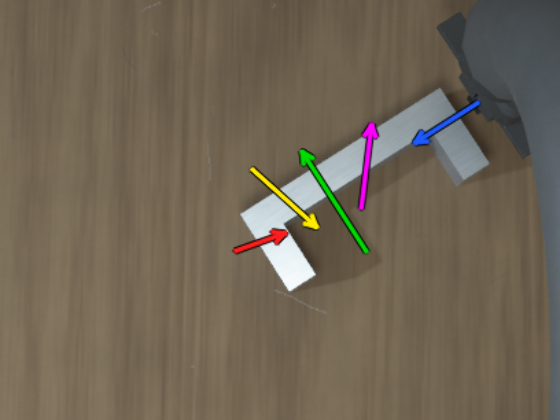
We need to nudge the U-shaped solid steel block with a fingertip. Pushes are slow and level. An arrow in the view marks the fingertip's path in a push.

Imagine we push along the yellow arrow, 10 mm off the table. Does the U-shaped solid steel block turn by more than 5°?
Yes
